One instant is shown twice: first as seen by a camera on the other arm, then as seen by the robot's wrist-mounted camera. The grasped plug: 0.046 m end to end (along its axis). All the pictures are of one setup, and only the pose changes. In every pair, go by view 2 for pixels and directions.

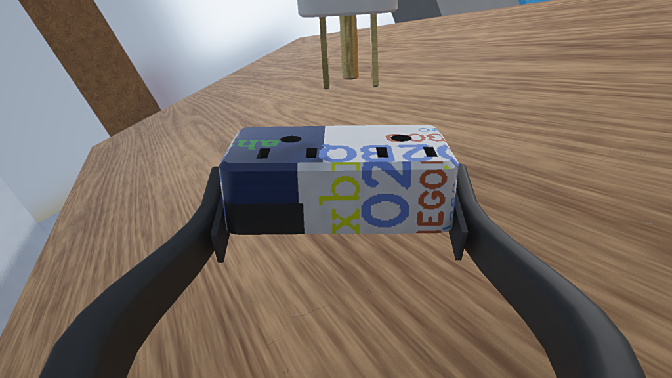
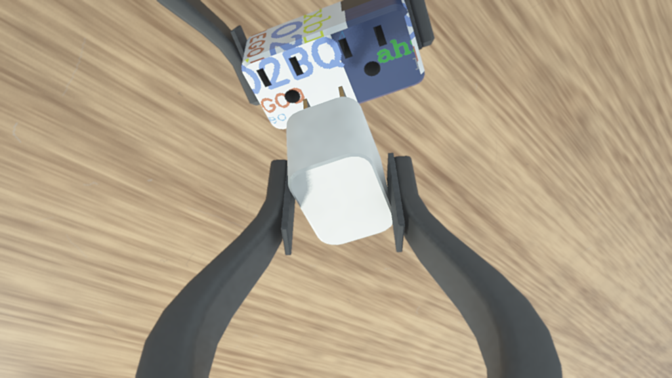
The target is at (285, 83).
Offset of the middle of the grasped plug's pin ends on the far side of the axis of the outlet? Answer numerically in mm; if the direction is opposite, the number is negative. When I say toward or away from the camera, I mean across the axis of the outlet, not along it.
1
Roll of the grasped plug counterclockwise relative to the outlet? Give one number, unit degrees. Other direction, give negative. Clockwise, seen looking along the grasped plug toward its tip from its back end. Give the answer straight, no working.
-1
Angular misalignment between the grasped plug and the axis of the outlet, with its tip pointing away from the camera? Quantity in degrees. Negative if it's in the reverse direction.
-1
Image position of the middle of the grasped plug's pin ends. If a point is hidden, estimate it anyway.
(330, 110)

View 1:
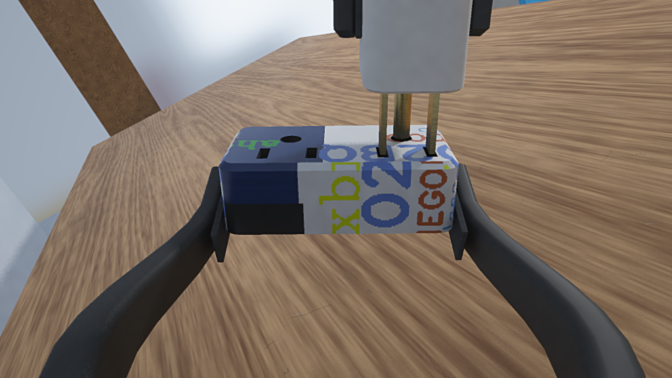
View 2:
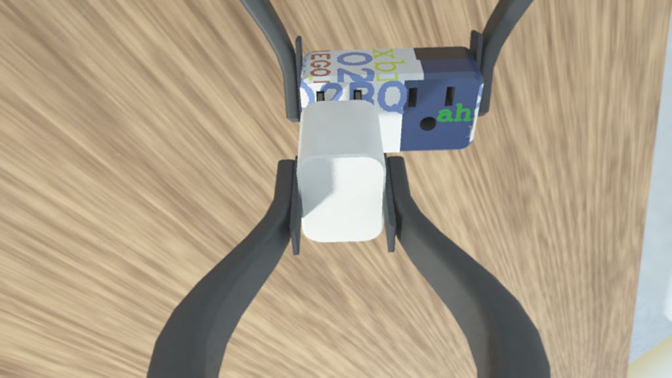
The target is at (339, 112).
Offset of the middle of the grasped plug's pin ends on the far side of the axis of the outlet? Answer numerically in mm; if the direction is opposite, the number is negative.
0
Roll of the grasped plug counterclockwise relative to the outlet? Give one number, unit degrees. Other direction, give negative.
0
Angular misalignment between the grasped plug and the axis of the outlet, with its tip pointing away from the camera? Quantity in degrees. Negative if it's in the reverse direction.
0
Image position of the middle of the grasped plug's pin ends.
(339, 112)

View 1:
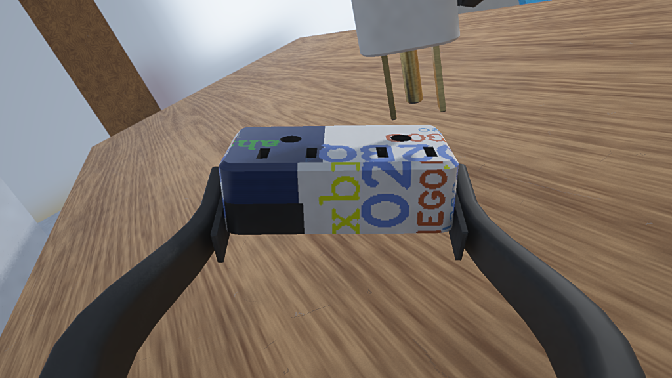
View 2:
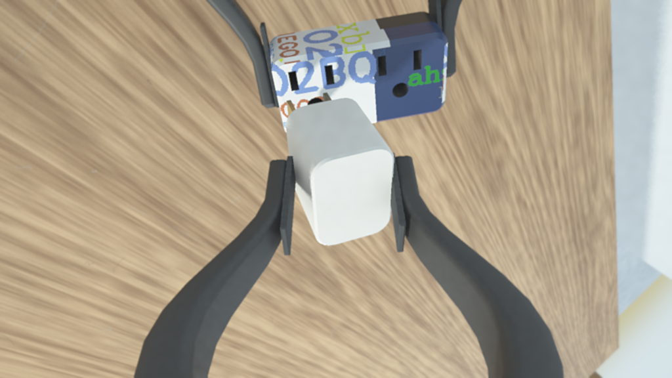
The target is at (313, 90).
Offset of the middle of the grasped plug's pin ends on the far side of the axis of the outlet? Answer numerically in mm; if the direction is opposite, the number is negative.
4
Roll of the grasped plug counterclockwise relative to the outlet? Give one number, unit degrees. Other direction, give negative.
-4
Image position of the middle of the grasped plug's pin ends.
(308, 116)

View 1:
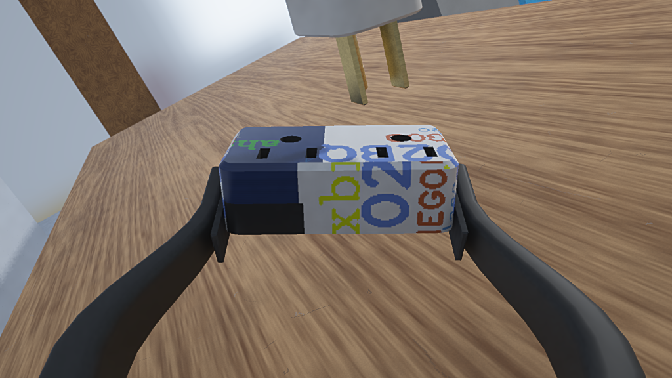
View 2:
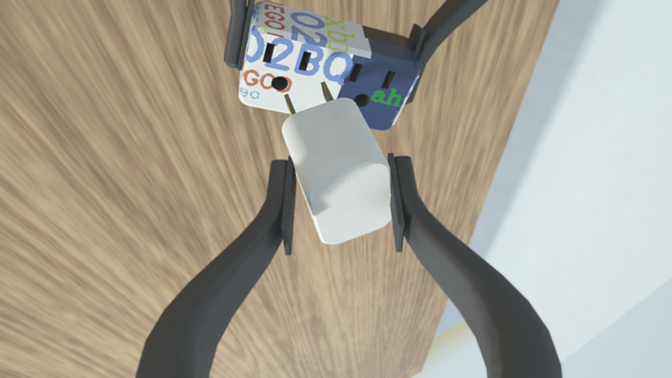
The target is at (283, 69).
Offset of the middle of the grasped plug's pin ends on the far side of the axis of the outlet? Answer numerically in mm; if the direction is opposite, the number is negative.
6
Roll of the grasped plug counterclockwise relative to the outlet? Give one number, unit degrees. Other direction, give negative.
27
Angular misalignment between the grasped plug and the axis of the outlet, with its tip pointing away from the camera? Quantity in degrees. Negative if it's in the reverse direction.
-4
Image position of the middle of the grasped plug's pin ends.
(308, 105)

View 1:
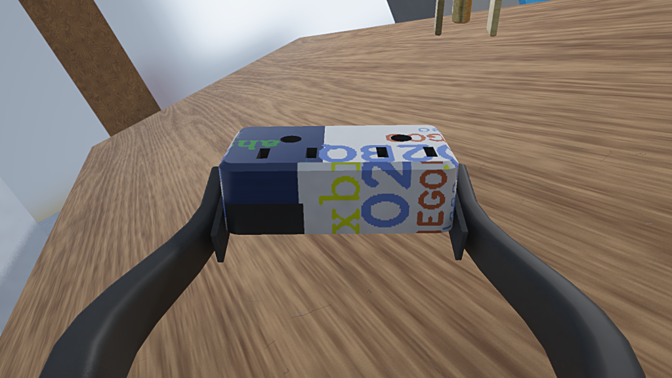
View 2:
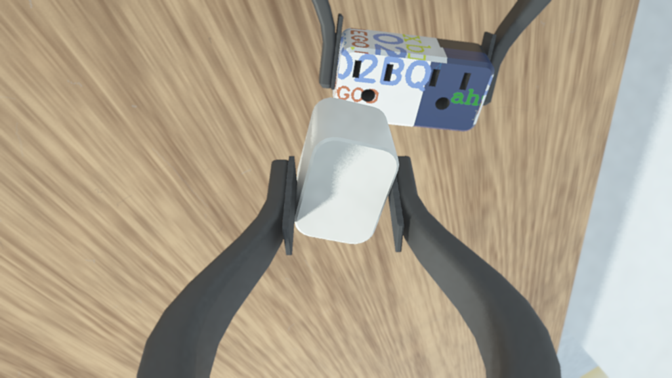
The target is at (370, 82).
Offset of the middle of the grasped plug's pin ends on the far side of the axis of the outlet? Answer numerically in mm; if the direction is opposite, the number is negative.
-2
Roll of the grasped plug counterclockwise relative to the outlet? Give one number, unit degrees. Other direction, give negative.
-7
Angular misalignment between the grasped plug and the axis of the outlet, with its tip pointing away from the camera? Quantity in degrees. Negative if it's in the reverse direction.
7
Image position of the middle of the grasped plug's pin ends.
(338, 123)

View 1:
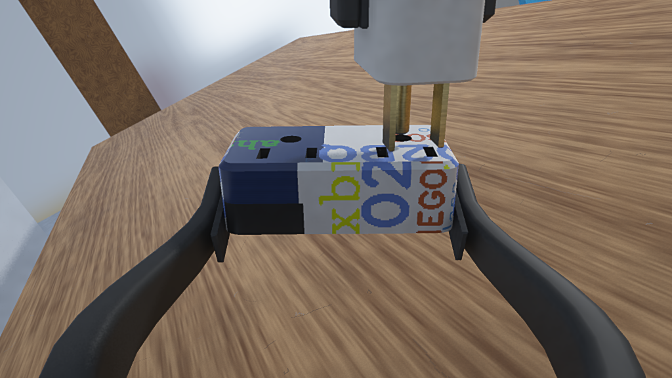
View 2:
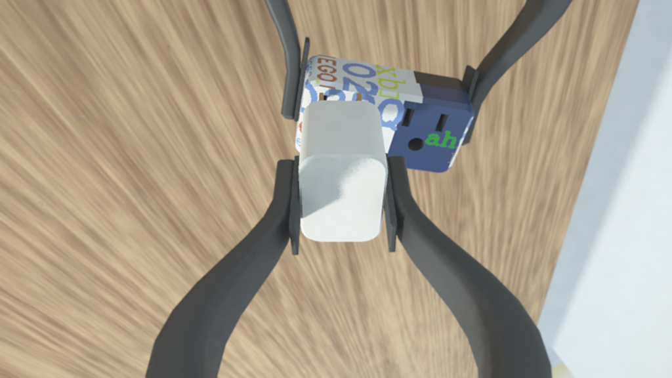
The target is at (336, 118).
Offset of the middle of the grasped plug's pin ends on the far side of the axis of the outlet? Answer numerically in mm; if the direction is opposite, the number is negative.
-5
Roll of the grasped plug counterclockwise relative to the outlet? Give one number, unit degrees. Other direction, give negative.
10
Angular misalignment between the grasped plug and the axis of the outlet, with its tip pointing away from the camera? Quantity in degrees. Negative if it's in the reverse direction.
0
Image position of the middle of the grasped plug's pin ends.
(339, 112)
